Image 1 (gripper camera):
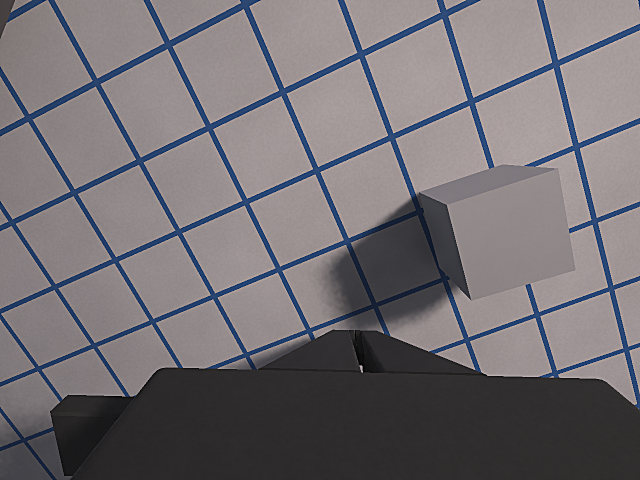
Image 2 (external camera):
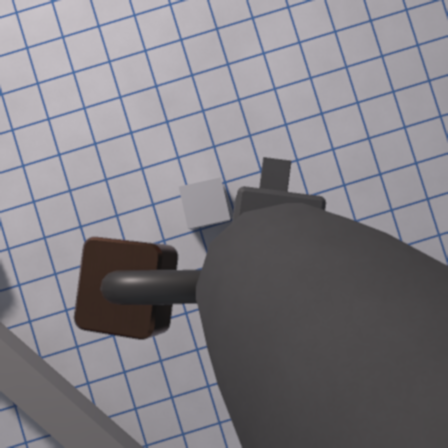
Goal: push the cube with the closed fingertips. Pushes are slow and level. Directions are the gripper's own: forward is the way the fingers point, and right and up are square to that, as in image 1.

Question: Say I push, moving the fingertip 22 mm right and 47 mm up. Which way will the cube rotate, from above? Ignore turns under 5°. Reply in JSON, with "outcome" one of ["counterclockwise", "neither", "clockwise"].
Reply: {"outcome": "clockwise"}
